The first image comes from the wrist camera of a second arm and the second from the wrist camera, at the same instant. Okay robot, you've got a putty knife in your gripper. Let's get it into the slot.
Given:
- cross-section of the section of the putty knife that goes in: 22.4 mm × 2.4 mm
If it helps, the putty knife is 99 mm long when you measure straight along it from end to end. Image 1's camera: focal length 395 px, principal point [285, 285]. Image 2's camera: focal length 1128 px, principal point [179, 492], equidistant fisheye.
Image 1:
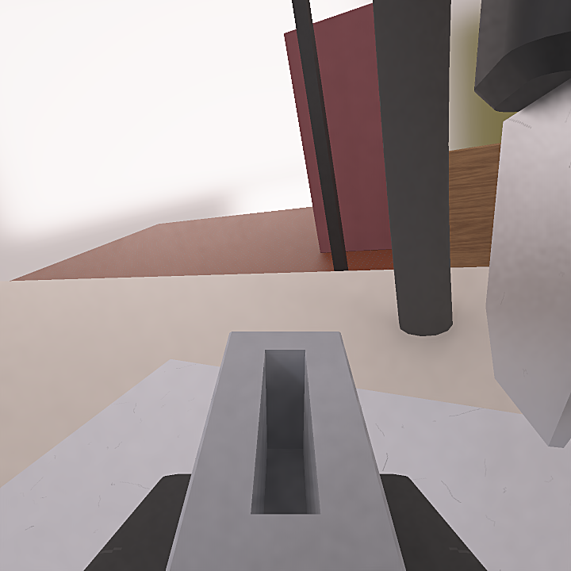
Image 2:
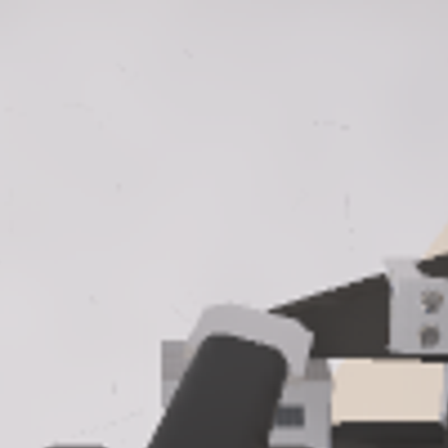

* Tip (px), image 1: [523, 407]
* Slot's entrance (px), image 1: [285, 409]
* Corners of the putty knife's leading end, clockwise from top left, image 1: [494, 378], [505, 379], [563, 448], [548, 446]
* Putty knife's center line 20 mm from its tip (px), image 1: [546, 210]
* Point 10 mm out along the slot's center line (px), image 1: [285, 330]
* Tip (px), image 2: [262, 313]
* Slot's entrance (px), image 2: [246, 416]
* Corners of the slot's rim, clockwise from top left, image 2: [187, 404], [305, 405], [304, 428], [187, 428]
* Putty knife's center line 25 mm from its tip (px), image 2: [246, 356]
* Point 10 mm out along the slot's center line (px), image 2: [248, 436]
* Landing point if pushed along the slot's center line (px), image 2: [262, 310]
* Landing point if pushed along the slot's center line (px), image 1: [517, 426]
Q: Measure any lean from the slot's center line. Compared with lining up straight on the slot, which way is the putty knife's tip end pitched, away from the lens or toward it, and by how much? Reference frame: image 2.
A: Away from the lens, 2°
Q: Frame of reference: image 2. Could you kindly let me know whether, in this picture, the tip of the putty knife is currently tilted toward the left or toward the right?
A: The tip is tilted toward the right.
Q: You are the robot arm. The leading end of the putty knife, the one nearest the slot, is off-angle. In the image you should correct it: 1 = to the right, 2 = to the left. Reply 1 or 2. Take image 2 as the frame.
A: 2
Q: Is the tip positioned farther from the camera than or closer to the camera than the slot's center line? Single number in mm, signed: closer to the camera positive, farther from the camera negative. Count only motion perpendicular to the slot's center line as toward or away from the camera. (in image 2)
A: 23.7
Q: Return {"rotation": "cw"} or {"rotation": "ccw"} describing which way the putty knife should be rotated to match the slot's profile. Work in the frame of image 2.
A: {"rotation": "ccw"}
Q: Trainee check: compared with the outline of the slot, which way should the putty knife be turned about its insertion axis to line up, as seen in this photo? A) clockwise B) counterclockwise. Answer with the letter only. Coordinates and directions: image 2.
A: B
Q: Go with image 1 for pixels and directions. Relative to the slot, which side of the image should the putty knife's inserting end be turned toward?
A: Left
